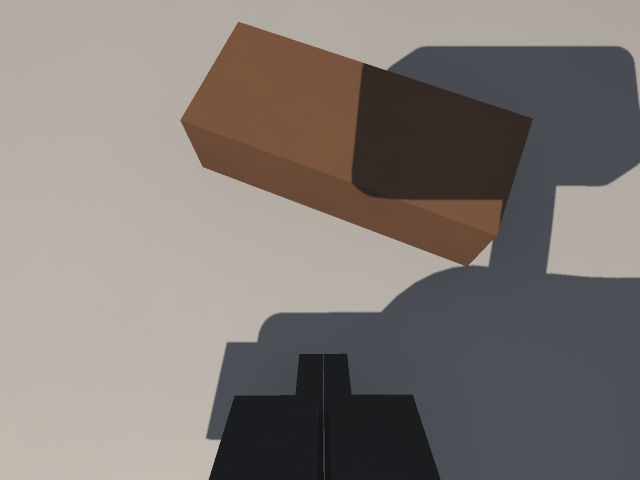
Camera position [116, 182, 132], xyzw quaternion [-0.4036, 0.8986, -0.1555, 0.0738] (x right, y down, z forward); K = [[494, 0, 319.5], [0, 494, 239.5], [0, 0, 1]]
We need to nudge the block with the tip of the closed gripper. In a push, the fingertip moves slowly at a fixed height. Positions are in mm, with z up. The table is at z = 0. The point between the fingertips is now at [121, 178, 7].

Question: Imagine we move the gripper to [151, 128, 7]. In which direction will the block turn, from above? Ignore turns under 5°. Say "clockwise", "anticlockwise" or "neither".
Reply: anticlockwise

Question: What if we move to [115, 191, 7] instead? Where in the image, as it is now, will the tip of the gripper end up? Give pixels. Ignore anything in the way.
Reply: [296, 448]
